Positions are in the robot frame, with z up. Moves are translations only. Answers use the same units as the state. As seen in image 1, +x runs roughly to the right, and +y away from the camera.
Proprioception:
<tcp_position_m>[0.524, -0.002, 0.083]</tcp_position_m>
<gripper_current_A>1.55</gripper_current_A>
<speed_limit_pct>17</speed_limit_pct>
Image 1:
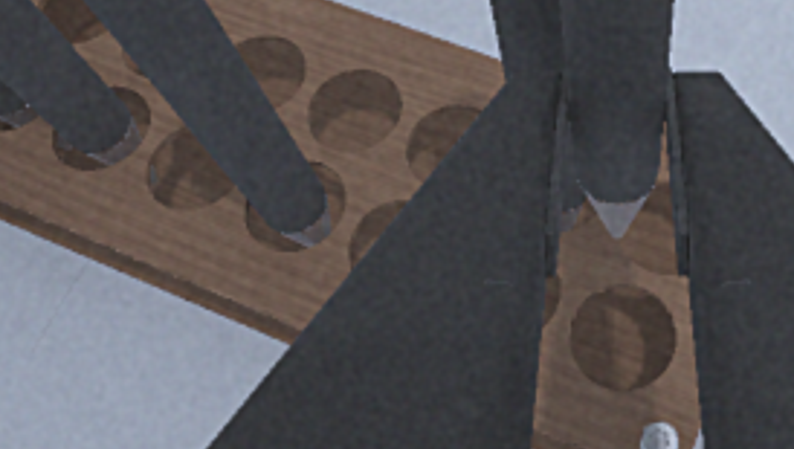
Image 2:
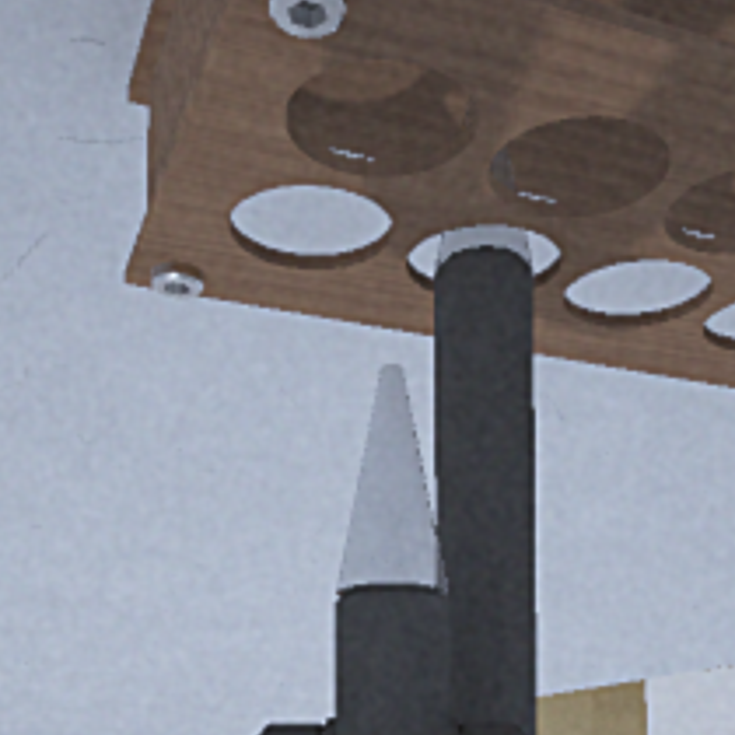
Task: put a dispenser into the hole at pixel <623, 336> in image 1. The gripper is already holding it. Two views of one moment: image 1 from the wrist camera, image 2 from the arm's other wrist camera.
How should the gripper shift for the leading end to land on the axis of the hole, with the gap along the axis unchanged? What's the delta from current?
[0.000, -0.011, 0.000]
